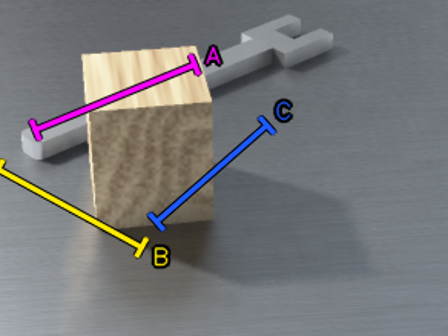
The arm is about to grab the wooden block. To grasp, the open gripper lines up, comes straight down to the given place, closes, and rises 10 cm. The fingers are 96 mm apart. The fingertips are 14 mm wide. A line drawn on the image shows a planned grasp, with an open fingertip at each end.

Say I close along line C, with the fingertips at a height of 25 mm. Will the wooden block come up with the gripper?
No.
